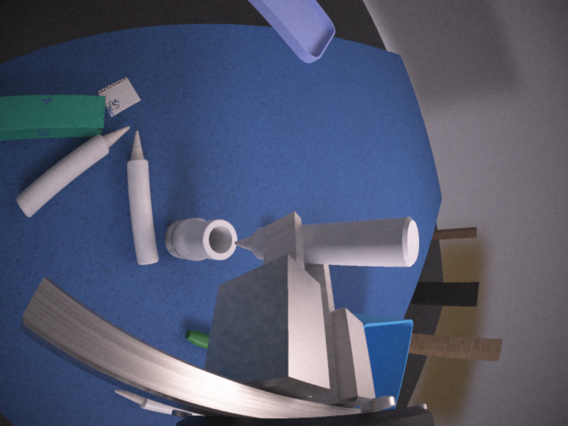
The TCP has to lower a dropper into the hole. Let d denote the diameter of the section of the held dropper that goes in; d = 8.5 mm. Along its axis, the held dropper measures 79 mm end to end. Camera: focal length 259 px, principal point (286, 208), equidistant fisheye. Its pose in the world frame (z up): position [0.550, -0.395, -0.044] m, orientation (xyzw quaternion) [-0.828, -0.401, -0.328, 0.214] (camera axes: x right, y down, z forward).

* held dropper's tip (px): (235, 243)
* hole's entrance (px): (220, 239)
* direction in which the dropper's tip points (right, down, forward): [-0.71, 0.09, 0.69]
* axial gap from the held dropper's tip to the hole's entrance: 11.3 mm
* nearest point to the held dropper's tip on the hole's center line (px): (233, 239)
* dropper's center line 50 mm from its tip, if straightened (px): (326, 243)
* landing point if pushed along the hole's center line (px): (222, 242)
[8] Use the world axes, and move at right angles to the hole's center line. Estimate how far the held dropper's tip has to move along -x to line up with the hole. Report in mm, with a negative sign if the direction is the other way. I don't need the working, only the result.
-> +1.9
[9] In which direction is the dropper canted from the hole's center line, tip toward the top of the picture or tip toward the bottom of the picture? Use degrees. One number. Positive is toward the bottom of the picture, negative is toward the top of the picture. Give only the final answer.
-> 0.0
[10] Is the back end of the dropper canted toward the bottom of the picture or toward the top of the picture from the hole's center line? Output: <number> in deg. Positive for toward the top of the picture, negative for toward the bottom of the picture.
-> 0.0
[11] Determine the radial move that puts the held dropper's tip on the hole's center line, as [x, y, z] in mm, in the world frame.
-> [-1.9, 0.1, 0.0]
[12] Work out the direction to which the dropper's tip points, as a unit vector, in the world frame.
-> [0.00, 0.00, -1.00]
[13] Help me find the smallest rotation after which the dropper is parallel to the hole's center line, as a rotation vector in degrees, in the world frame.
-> [0, 0, 0]
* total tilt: 0.0 degrees
